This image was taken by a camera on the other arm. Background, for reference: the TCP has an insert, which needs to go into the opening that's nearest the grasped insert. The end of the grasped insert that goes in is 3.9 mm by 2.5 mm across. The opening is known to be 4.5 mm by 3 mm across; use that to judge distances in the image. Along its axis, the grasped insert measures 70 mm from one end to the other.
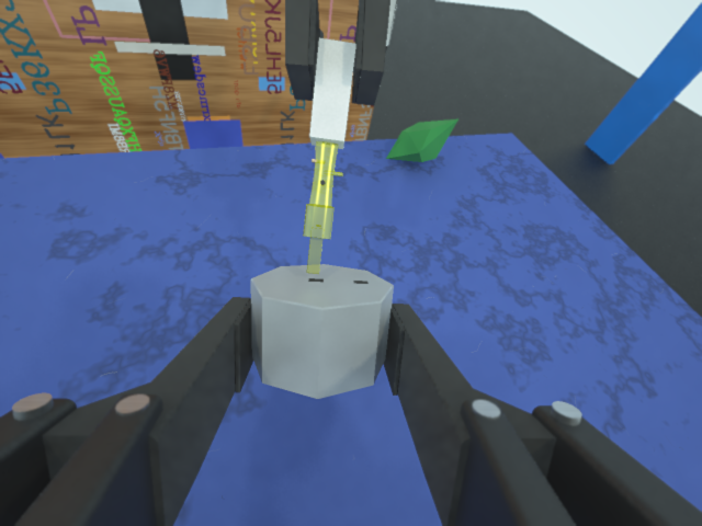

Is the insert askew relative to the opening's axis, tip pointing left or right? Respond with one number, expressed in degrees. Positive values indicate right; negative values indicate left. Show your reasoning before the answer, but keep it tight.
Tip at [312, 273]
50 mm back along its center line: [330, 116]
If it were straight, that would be at [319, 104]
The difference has a component of 11.2 px right
At about 3.35 px/mm, that's 11.2 / 3.35 = 3.3 mm
Its rear end leans asin(3.3 / 50) = 4° that way, so its tip points left
=> -4
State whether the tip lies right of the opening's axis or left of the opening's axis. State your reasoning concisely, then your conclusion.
Tip at [312, 273], opening at [316, 280]
Gap along the axis ≈ 3.1 mm
Pushed straight in, it lands at [312, 282]
Its miss has a component of 3.4 px left
Scale that way ≈ 3.06 px/mm
Offset = 3.4 / 3.06 = 1.1 mm
=> Left
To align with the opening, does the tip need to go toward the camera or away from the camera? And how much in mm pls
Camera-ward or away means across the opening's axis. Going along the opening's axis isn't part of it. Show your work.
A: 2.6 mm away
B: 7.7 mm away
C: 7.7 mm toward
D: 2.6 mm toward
Tip at [312, 273], opening at [316, 280]
Gap along the axis ≈ 3.1 mm
Pushed straight in, it lands at [312, 282]
Its miss has a component of 2.4 px toward the camera
Scale that way ≈ 0.91 px/mm
Offset = 2.4 / 0.91 = 2.6 mm
=> A
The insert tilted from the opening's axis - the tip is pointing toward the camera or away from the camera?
Toward
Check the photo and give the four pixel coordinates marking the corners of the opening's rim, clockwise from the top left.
[309, 278], [322, 279], [322, 281], [308, 281]
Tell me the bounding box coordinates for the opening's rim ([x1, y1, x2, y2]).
[308, 278, 322, 281]
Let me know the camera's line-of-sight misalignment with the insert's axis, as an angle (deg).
85°
